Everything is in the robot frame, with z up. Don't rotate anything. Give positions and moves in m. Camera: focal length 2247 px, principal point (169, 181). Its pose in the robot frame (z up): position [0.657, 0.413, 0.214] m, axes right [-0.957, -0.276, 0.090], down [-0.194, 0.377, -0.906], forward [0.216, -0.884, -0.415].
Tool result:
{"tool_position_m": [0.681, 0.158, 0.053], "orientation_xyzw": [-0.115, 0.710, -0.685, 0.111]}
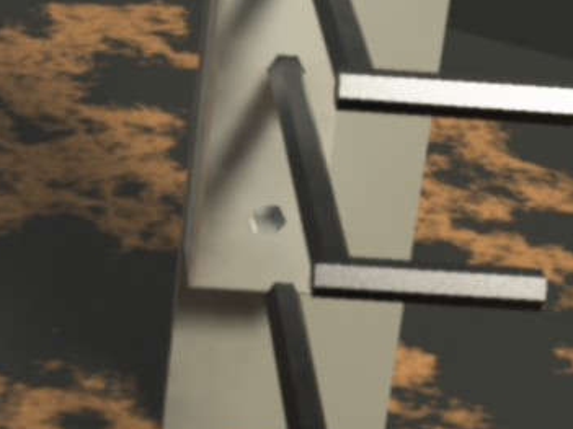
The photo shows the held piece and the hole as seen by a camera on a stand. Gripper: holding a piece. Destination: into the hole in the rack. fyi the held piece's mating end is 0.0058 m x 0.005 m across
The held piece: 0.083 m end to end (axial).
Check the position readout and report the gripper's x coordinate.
0.681

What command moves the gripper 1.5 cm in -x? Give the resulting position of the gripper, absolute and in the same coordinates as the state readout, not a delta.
[0.666, 0.158, 0.053]

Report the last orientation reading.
[-0.115, 0.710, -0.685, 0.111]
